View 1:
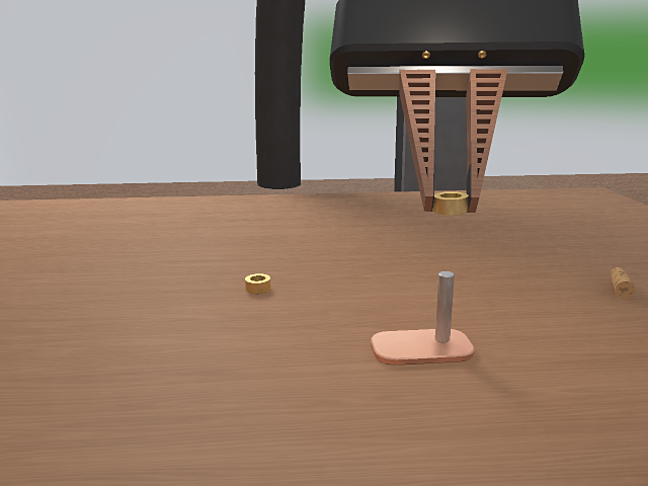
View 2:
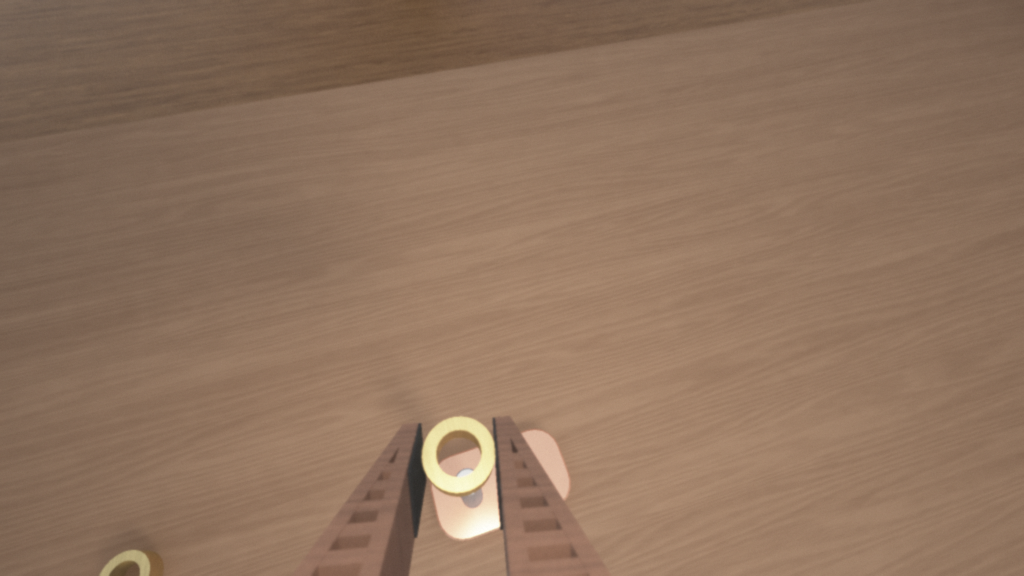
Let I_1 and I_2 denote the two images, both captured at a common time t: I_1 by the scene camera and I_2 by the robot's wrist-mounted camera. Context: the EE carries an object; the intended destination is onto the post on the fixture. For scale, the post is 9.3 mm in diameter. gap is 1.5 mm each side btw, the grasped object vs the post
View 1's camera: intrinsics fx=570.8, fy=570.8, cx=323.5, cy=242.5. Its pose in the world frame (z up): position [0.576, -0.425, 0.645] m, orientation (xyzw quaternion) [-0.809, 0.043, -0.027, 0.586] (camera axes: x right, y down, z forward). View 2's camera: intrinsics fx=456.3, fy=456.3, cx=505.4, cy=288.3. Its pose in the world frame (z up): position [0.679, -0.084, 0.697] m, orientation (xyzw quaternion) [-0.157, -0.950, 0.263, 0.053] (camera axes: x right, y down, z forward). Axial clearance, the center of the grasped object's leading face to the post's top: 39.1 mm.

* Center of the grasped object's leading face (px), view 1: (450, 211)
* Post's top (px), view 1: (446, 273)
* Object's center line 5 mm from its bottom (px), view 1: (450, 202)
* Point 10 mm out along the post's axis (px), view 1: (447, 257)
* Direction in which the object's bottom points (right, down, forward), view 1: [0.05, 0.95, 0.31]
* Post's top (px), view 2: (467, 481)
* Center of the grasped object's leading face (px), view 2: (459, 459)
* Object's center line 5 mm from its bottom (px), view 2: (459, 456)
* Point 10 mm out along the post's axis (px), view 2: (465, 476)
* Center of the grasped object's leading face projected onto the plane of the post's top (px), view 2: (467, 481)
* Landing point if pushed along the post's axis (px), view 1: (446, 273)
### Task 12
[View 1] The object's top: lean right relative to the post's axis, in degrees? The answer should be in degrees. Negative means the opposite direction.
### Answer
-3
